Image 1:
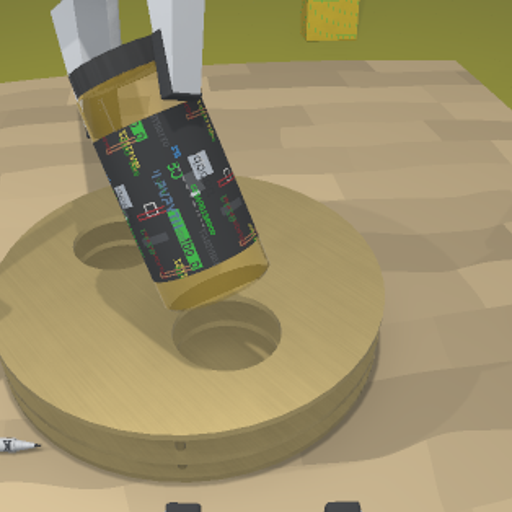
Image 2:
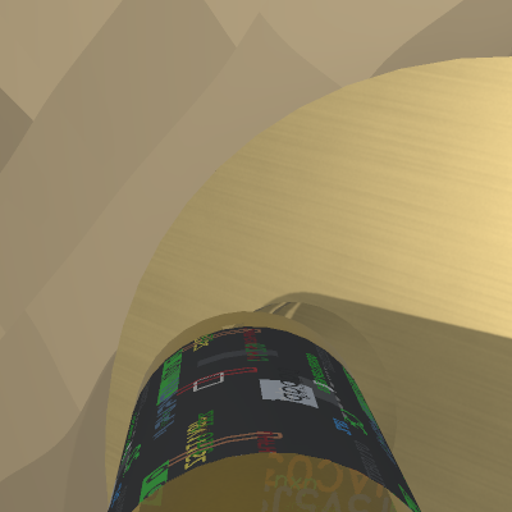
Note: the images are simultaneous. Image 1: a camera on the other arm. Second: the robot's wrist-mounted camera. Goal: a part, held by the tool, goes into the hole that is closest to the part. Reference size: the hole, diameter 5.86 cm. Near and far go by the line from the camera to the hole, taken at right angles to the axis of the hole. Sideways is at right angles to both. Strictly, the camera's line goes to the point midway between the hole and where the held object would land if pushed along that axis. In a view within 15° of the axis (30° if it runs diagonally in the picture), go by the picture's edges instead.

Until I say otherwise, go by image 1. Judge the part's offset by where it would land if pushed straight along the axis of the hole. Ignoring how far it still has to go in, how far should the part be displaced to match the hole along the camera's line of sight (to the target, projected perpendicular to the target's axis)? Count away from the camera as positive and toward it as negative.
+1.3 mm
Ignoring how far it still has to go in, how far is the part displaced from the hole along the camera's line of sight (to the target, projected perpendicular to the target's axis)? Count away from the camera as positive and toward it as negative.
-1.3 mm
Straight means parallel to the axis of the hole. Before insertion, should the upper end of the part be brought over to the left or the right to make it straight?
right
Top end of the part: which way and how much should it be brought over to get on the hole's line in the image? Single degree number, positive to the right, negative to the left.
22°
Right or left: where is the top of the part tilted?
left
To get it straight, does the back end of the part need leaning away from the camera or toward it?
Toward the camera
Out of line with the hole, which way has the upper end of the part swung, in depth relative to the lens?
Away from the lens
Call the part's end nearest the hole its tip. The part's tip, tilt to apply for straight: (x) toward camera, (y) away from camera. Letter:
y
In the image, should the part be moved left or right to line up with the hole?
Right
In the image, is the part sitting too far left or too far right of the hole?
Left
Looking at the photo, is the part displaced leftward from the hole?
Yes
